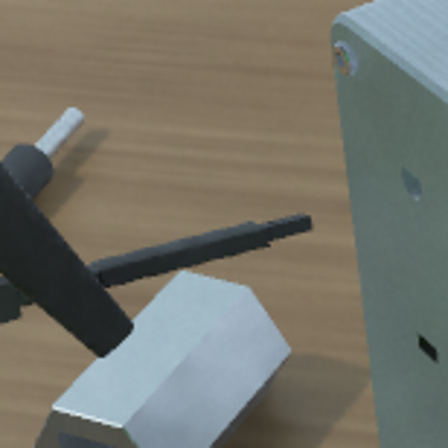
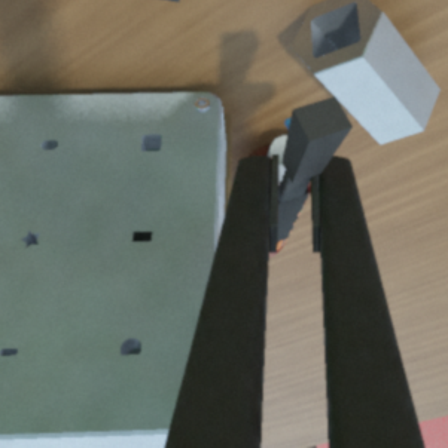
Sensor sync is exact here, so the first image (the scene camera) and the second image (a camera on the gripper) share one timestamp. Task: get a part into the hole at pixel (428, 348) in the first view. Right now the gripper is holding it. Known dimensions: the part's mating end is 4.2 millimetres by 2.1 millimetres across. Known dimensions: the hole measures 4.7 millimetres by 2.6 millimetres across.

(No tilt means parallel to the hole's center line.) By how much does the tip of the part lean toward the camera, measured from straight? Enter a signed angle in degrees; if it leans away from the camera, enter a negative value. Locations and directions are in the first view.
7°
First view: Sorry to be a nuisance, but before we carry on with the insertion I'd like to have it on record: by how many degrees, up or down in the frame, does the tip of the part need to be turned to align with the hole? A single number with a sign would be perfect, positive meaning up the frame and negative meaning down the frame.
+8°
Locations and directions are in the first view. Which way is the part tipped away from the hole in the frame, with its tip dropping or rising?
dropping
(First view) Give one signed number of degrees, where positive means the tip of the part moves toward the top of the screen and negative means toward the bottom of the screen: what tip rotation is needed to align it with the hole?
8
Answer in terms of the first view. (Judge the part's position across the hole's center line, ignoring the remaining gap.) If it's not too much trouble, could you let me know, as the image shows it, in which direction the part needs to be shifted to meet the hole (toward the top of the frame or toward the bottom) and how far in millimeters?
Toward the bottom of the frame, 23 mm
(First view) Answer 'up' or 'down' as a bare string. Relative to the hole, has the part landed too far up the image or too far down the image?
up
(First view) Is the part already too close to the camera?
No
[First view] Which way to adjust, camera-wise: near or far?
Near.
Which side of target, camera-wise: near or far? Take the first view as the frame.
Far.
